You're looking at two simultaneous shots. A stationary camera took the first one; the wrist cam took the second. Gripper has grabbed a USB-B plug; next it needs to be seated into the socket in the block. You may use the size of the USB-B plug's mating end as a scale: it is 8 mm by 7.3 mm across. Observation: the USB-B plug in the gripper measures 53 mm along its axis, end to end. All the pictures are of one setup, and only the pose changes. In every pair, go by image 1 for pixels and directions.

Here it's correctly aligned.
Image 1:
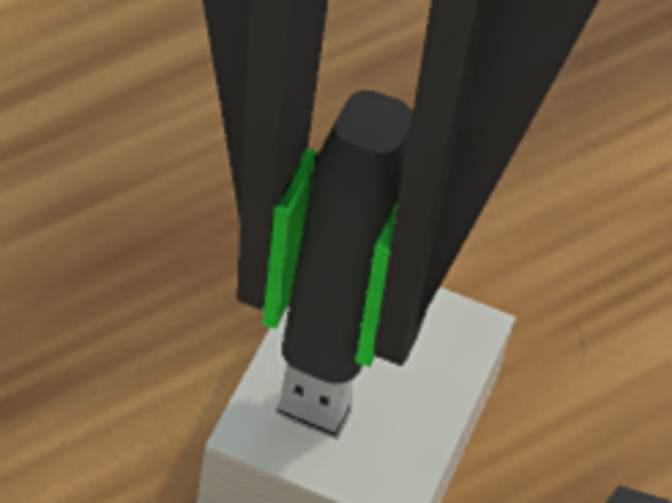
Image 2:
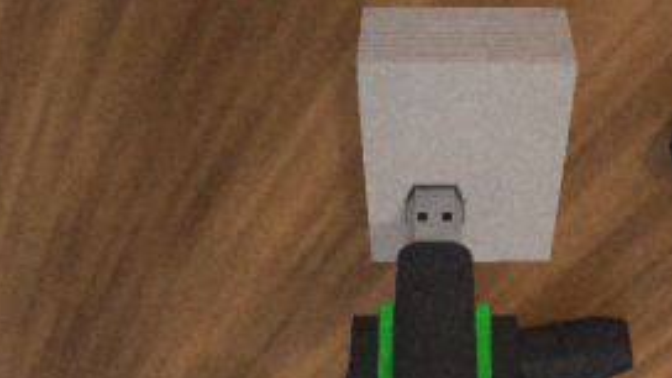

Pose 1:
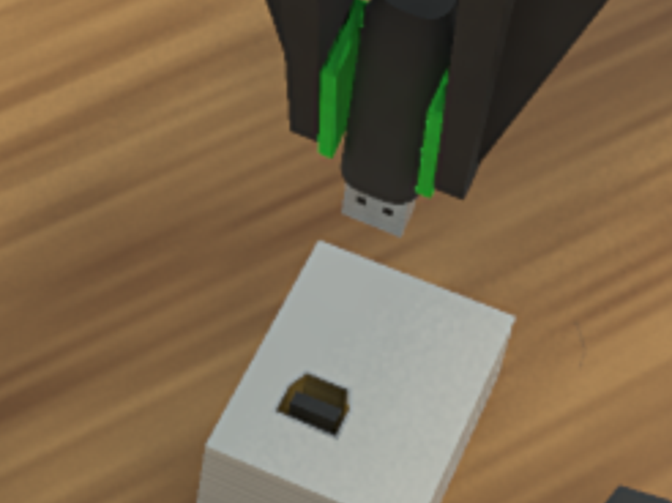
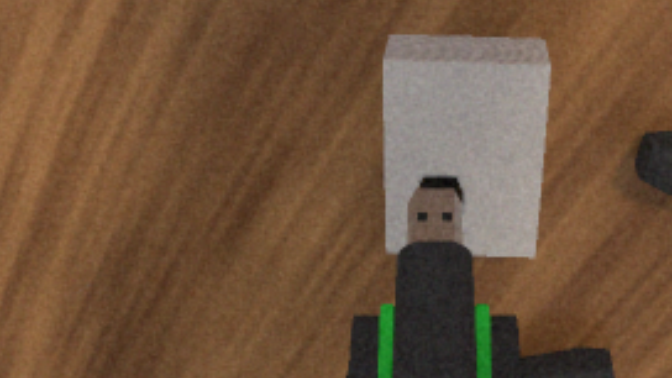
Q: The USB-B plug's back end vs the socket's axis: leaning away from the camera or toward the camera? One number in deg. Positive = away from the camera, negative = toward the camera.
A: -16
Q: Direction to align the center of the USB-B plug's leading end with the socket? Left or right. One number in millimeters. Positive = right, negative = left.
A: -2.9

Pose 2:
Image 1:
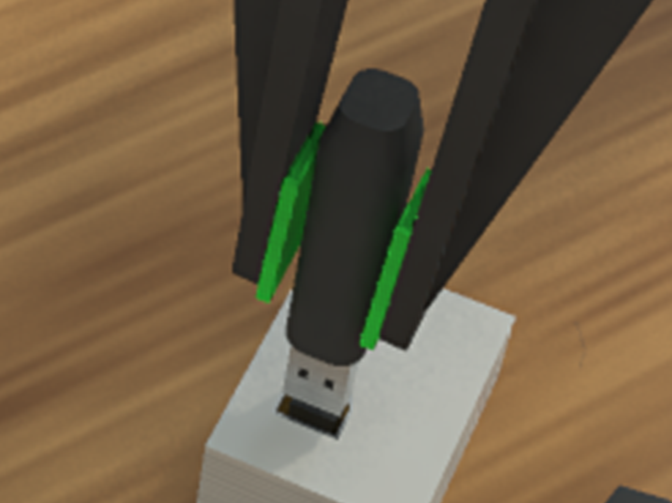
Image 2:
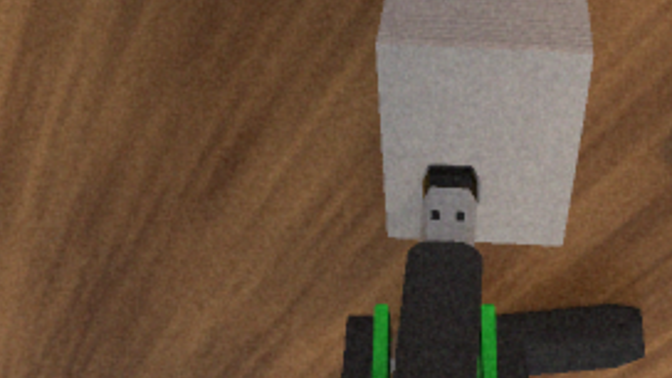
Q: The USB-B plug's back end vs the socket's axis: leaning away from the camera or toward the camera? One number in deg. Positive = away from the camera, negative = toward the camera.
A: 0
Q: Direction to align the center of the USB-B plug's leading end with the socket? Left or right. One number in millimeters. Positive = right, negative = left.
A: -0.1

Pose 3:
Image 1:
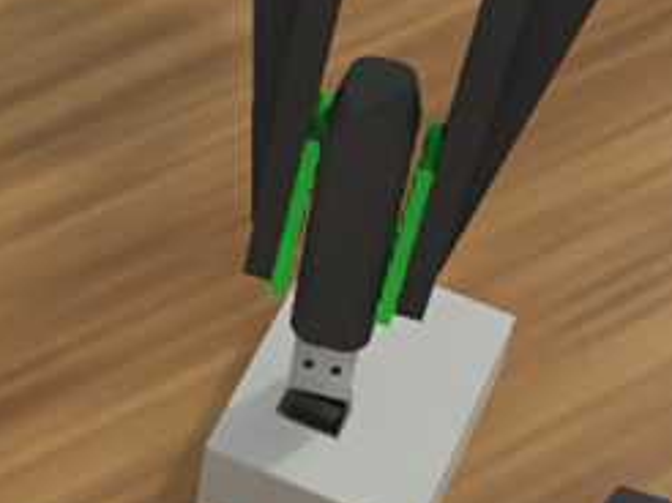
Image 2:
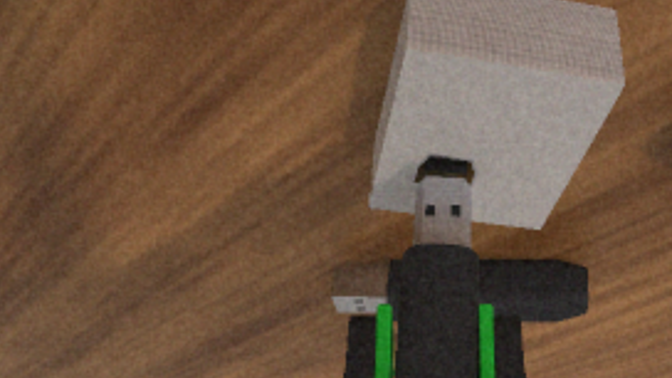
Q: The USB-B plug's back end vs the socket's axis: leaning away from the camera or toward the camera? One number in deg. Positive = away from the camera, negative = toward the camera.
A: 0

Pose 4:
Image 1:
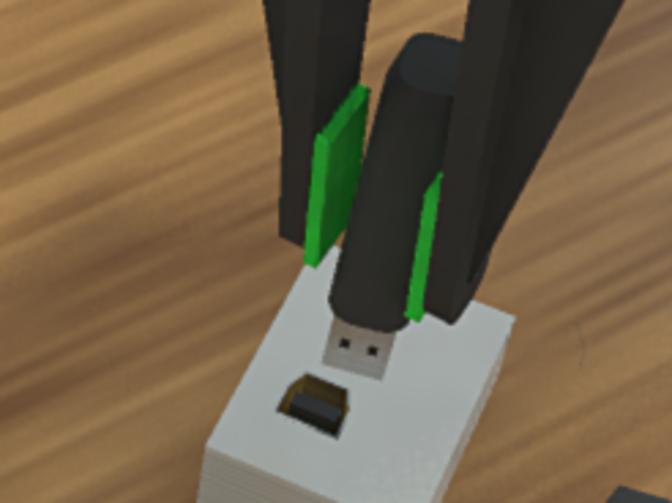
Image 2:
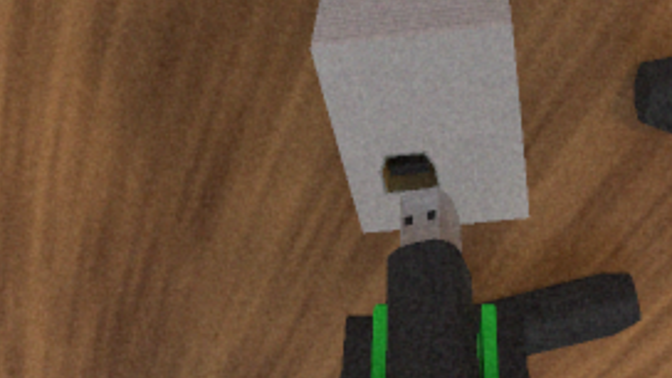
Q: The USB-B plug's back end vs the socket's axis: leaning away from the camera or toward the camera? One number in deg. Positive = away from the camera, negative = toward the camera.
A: -1
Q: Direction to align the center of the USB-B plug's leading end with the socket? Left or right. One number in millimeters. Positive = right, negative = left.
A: -3.7

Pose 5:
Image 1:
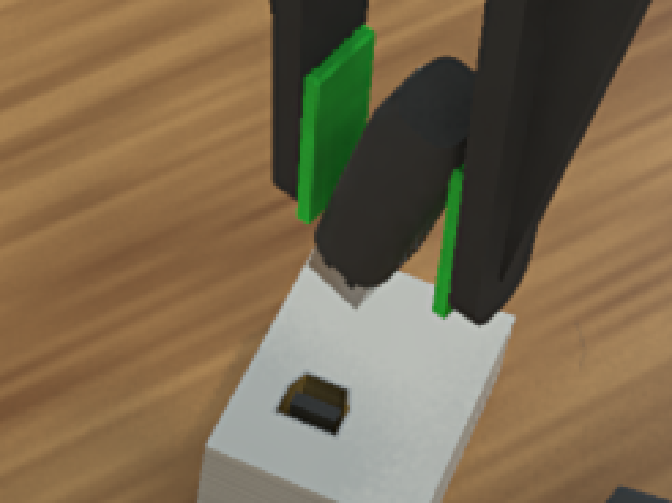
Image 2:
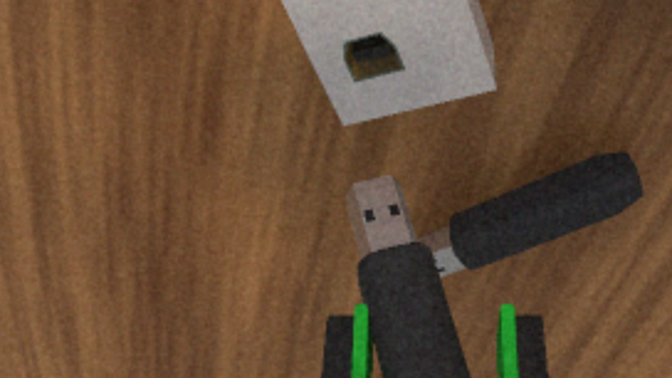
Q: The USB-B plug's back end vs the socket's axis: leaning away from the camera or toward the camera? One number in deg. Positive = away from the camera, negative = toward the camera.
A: -21
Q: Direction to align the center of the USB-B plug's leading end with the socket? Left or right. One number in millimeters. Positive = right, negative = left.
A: -0.8
